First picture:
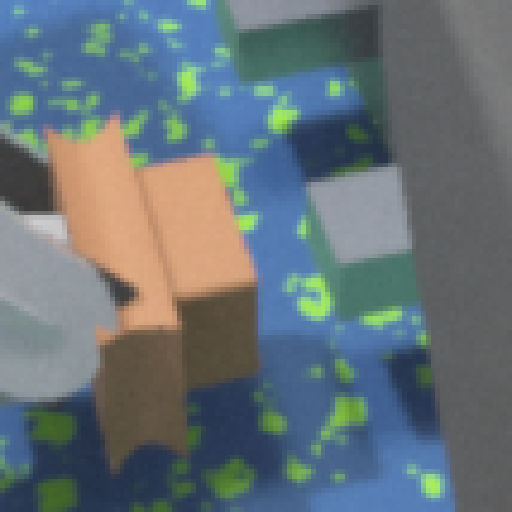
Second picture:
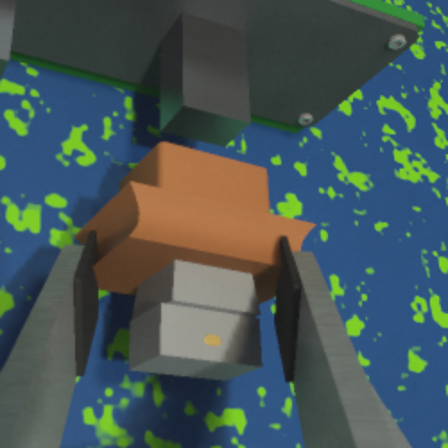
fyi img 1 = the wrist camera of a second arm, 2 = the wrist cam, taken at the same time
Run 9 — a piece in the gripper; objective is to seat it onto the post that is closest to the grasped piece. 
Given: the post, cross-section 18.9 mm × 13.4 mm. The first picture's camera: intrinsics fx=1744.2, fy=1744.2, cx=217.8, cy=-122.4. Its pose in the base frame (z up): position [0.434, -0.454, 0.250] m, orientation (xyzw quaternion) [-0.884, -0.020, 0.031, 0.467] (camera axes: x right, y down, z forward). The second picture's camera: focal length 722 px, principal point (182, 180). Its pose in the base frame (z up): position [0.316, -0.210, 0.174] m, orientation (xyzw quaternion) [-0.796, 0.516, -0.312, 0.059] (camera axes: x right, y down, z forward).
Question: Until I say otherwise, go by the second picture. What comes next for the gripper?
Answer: Twist the piece 2° counterclockwise, as seen from its back end. Shift the piece 0.0035 m right. Then slide it straight on.
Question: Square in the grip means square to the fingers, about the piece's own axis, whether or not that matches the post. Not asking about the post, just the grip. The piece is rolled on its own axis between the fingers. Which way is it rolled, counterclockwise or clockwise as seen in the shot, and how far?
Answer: Clockwise, 28°
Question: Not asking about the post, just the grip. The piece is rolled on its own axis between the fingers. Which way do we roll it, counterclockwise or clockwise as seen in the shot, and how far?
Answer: Counterclockwise, 28°
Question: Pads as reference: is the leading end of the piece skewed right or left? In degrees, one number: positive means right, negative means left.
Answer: -2
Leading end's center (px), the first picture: (235, 261)
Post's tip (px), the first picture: (322, 252)
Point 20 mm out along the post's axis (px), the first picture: (205, 278)
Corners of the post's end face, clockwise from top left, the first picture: (305, 184), (339, 264), (339, 322), (305, 241)
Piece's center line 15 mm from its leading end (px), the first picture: (147, 281)
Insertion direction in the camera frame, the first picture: [0.97, -0.17, 0.19]
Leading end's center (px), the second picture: (192, 175)
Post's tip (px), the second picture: (205, 127)
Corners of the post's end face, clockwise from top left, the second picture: (183, 105), (250, 123), (225, 147), (160, 131)
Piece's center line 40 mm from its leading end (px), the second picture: (194, 337)
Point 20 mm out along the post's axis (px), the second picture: (207, 198)
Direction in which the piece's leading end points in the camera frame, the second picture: [-0.01, -0.89, 0.46]
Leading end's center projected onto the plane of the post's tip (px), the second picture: (191, 127)
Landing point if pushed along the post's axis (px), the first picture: (316, 244)
